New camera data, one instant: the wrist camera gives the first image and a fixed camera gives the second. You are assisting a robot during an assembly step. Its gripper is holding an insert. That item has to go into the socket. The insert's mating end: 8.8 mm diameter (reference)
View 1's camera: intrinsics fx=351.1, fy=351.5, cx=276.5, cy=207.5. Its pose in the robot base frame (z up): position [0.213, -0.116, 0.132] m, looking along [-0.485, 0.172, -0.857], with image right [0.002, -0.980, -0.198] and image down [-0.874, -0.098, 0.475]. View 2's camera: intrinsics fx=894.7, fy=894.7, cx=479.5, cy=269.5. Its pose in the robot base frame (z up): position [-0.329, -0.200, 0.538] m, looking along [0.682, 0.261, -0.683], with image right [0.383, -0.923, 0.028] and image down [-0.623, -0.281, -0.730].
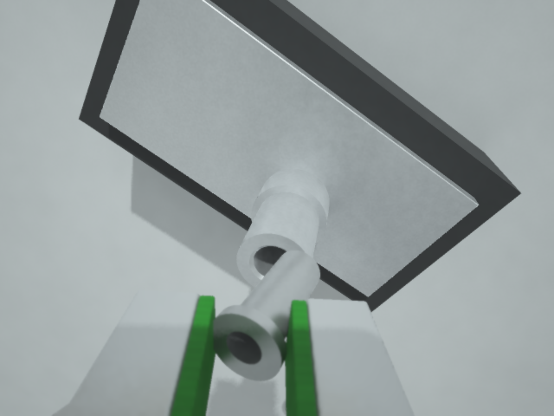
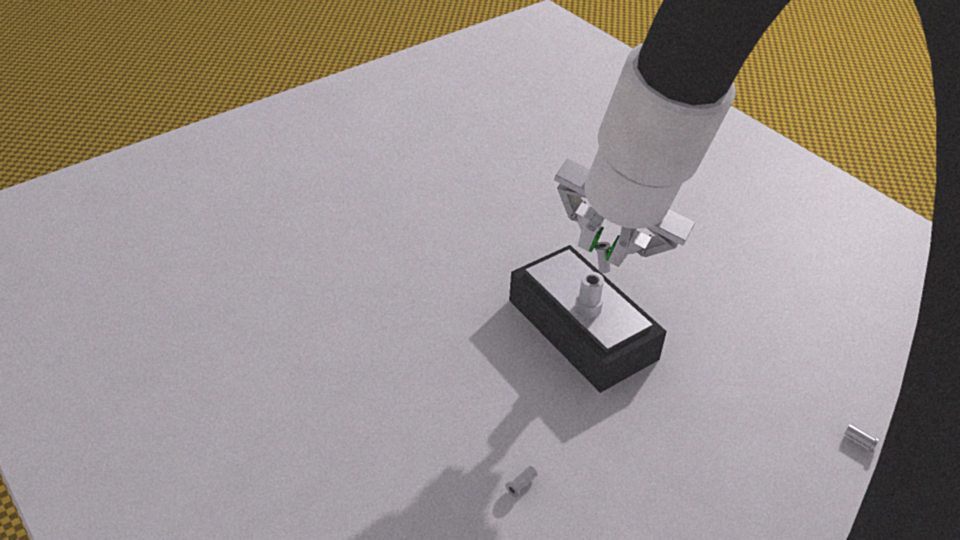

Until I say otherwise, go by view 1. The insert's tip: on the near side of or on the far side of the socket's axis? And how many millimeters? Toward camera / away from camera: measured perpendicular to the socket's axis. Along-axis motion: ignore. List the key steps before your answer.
View 1: leading end at (298, 270), socket at (272, 265)
View 2: leading end at (604, 270), socket at (592, 279)
Let g be the gap along the axis, d the offset away from view 1's camera, and s the offset to the right in view 1
s ≈ 5.5 mm
In view 1 it looks -0.8 mm out along the axis: 0.64 g + 0.77 d - 0.04 s = -0.8
In view 2 it looks 8.4 mm out along the axis: 0.73 g - 0.63 d - 0.27 s = 8.4
Solving: g = 7.5 mm, d = -7.0 mm
Final answer: Near side, 7.0 mm
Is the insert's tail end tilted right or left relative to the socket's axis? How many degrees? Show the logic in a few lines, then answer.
Leading end at (298, 270)
20 mm back along its center line: (250, 338)
If it were straight, that would be at (279, 354)
The difference has a component of 32.2 px left
At about 6.73 px/mm, that's 32.2 / 6.73 = 4.8 mm
Its tail end leans asin(4.8 / 20) = 14° that way, so its leading end points right
Final answer: Left, 14°
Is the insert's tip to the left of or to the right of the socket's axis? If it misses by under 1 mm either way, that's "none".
Right
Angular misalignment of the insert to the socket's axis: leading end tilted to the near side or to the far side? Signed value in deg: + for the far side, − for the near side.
2
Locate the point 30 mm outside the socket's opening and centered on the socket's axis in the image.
(232, 385)
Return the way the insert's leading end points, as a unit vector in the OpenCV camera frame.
[0.41, -0.36, 0.84]
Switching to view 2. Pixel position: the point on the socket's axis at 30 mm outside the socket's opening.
(597, 250)
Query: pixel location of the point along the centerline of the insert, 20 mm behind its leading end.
(602, 247)
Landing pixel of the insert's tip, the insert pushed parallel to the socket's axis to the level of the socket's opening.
(603, 277)
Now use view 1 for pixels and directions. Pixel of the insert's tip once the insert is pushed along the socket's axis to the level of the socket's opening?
(303, 248)
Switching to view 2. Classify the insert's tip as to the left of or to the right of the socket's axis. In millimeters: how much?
Right, 7.8 mm
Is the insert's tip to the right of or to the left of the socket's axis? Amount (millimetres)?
Right, 7.8 mm
